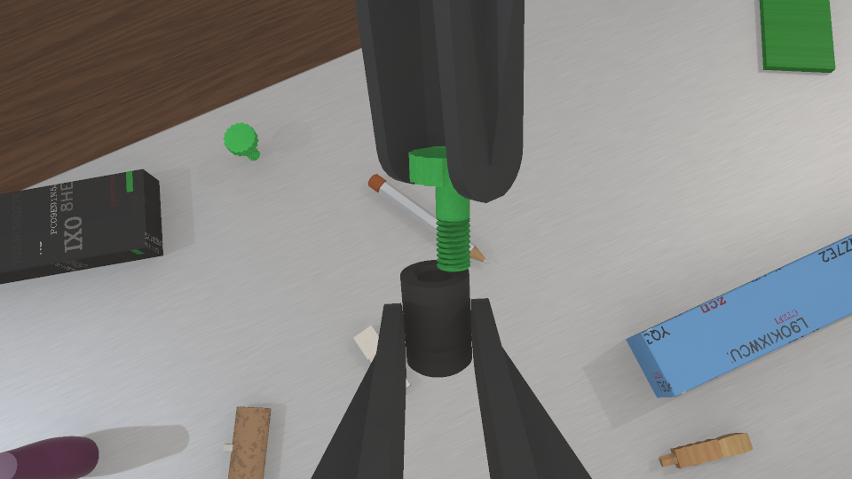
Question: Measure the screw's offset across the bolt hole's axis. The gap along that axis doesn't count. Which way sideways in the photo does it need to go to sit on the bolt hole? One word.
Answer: left
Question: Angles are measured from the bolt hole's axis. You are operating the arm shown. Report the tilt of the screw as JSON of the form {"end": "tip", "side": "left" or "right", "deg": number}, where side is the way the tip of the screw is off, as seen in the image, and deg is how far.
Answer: {"end": "tip", "side": "left", "deg": 1.8}
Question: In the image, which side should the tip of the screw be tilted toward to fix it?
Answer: Right
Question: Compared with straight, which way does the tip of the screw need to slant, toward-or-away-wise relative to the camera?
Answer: Away from the camera
